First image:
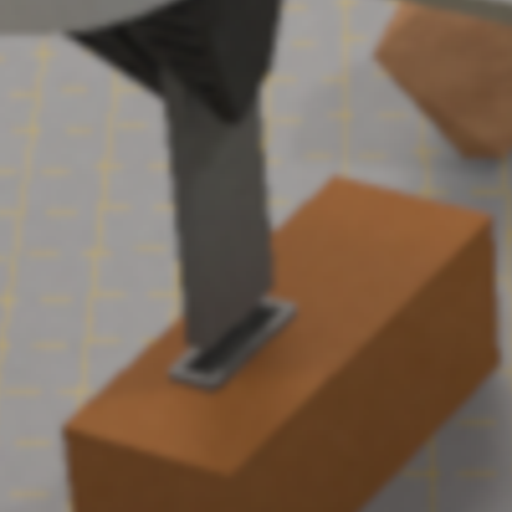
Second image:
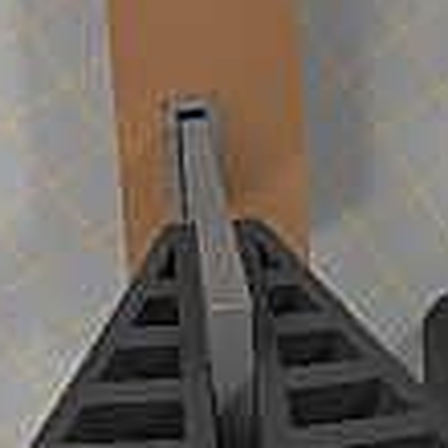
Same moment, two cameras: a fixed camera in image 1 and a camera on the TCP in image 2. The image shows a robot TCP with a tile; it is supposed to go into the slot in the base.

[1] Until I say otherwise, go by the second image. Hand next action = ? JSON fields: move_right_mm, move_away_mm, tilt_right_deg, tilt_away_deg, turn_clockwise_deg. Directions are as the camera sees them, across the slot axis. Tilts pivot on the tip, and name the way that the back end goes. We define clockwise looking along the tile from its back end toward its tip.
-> {"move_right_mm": 0.0, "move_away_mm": 0.1, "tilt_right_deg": 0, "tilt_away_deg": 0, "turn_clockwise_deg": 0}
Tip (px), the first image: [231, 317]
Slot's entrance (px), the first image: [232, 338]
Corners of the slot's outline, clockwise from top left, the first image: [184, 368], [255, 302], [279, 308], [209, 375]
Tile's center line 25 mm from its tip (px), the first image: [217, 155]
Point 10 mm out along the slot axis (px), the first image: [227, 274]
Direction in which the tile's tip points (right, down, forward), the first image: [0.05, 0.84, 0.54]
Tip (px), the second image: [197, 179]
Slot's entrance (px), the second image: [196, 172]
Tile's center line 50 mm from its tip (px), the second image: [226, 353]
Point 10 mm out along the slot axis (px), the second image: [199, 195]
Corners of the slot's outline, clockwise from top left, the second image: [177, 112], [206, 110], [213, 229], [185, 231]
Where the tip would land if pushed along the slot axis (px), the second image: [196, 171]
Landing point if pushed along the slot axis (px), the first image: [232, 337]
